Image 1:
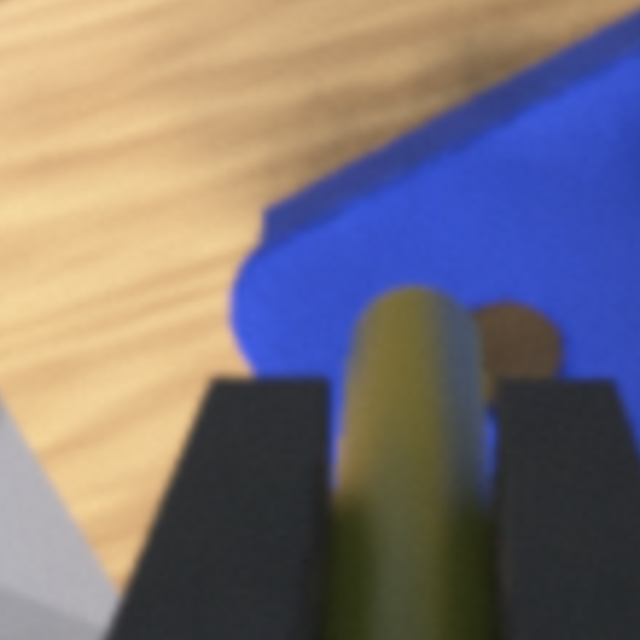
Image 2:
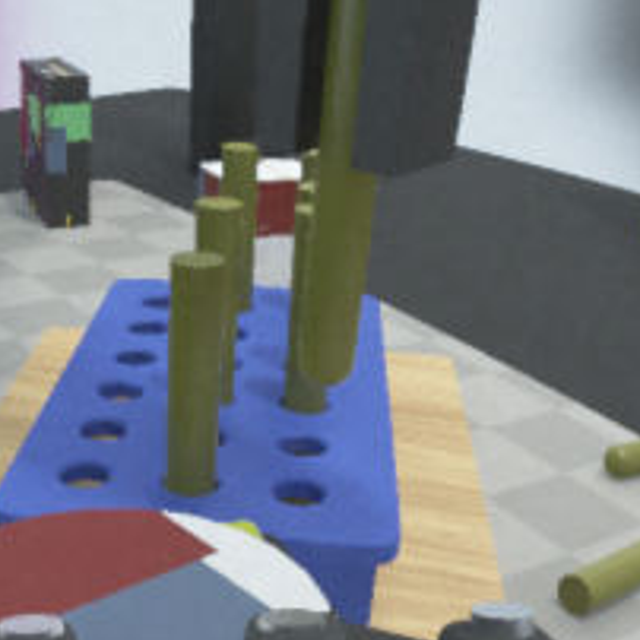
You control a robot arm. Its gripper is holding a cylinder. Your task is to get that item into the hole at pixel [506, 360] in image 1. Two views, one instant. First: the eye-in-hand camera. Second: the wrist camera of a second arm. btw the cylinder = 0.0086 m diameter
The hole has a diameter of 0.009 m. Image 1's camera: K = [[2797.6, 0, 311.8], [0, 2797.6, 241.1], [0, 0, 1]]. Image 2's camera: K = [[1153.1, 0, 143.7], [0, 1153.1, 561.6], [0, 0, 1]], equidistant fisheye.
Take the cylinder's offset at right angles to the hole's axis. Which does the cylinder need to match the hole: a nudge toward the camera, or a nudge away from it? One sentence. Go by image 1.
It needs a nudge away from the camera.

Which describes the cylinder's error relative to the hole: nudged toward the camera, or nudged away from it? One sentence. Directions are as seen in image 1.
It's nudged toward the camera.

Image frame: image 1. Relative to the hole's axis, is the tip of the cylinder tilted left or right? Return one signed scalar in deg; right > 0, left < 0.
2

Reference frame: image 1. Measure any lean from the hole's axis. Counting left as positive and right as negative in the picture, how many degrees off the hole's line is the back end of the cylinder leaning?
2°

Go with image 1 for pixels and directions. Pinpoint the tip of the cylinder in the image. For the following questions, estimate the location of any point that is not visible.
(416, 334)

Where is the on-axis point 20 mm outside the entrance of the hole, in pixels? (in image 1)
(524, 445)

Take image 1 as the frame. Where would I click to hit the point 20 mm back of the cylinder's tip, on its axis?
(413, 429)

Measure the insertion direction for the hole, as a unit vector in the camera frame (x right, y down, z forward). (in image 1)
[0.01, -0.24, 0.97]

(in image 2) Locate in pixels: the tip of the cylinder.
(322, 384)

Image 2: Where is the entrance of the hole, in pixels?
(298, 491)

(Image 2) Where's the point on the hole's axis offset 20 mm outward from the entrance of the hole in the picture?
(307, 381)

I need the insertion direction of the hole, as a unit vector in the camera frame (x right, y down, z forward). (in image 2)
[-0.01, 0.85, 0.53]

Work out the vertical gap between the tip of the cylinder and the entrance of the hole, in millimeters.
24.6

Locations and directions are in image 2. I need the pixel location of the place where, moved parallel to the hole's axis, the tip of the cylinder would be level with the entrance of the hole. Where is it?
(310, 526)

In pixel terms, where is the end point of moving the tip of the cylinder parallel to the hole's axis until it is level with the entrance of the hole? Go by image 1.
(405, 242)
